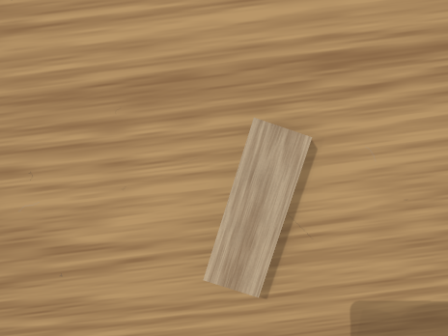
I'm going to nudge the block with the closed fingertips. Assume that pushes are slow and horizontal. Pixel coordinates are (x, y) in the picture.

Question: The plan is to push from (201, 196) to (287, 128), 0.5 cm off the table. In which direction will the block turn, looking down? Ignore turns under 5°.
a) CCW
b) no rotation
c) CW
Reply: c
